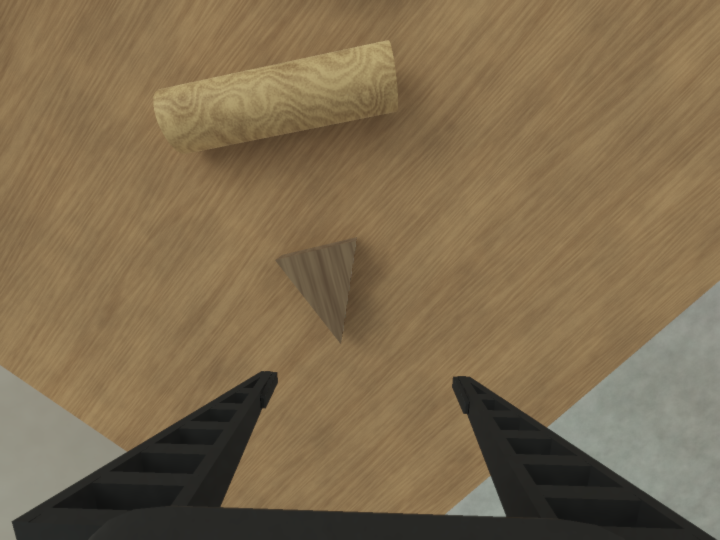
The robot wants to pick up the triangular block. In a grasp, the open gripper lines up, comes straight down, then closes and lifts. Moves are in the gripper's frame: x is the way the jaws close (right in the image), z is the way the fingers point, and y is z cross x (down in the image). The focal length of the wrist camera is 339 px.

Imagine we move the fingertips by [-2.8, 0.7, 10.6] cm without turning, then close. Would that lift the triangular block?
No
